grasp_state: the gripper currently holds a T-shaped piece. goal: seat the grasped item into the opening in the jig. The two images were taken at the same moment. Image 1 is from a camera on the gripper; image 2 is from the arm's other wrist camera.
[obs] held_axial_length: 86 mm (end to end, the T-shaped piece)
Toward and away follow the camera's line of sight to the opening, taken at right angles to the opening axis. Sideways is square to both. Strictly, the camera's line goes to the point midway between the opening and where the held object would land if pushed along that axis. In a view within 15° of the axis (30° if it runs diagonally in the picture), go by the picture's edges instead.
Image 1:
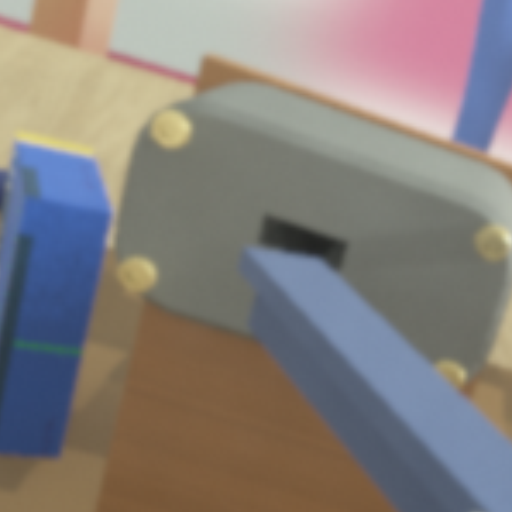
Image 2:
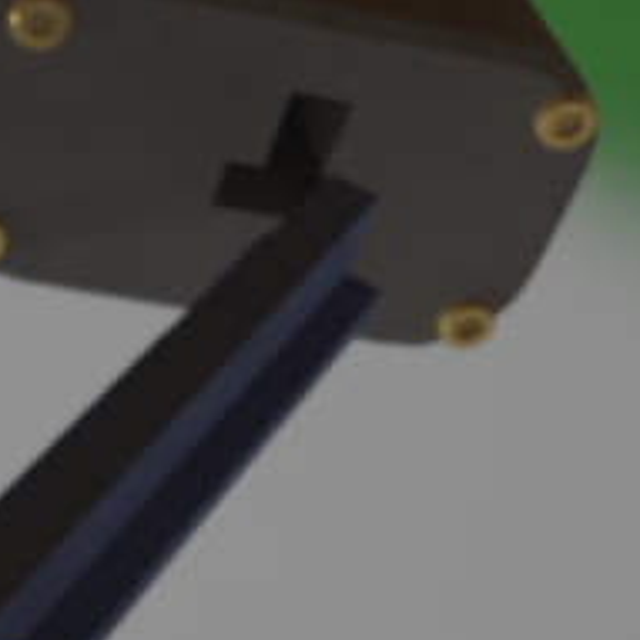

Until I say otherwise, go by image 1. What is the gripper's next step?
Swing the T-shaped piece's rear end 31° left and 9° up in the image, pivoting on its leading end. Then guide it straight in.
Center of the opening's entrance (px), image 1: (295, 267)
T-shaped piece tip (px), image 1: (272, 290)
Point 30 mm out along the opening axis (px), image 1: (243, 325)
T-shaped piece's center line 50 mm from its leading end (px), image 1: (427, 462)
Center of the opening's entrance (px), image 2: (299, 158)
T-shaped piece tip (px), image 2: (332, 239)
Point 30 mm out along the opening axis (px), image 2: (371, 347)
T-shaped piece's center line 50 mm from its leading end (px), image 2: (65, 526)
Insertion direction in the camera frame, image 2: [-0.01, -0.61, 0.80]
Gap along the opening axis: 13.8 mm
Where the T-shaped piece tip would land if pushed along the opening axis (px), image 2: (301, 159)
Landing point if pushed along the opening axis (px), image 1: (294, 266)
